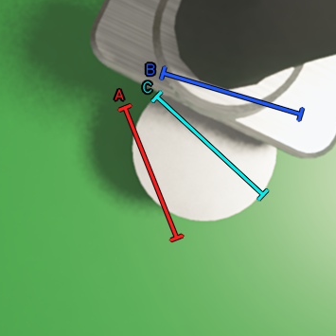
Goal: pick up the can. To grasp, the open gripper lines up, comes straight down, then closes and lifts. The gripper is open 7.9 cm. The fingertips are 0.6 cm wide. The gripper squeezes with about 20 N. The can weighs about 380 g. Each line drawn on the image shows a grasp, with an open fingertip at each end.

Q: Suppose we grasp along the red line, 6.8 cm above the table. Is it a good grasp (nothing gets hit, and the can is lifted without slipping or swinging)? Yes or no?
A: No
